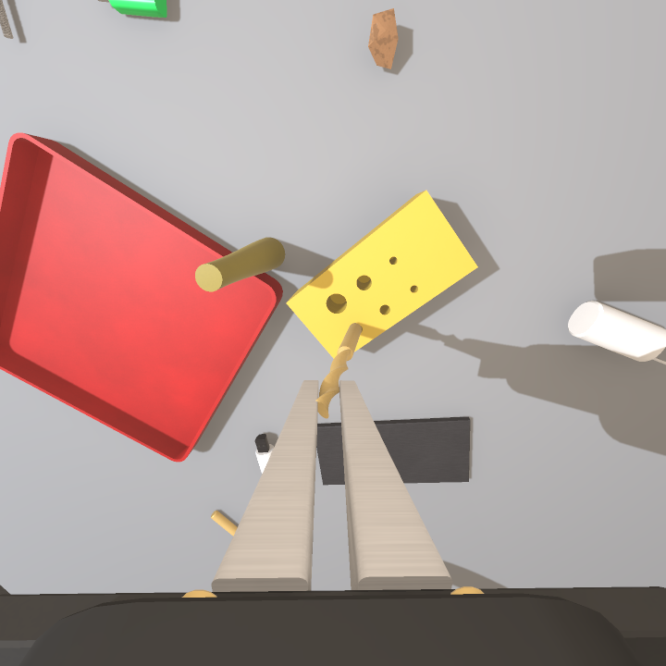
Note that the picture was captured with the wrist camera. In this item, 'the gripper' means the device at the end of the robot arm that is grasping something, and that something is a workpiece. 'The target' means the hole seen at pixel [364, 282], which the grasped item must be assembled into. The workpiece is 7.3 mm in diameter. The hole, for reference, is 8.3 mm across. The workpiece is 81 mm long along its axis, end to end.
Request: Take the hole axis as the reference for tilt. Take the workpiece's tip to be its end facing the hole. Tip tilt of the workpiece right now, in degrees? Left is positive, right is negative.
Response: -6°
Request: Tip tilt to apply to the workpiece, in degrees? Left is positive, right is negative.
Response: +6°
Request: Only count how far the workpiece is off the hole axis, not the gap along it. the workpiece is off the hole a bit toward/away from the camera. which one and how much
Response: away, 25.8 mm
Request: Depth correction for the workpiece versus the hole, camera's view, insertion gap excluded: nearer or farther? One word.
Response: nearer
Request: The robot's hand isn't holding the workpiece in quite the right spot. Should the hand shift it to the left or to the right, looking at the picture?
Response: It should shift it to the right.
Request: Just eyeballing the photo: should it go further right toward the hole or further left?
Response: It should go further right.
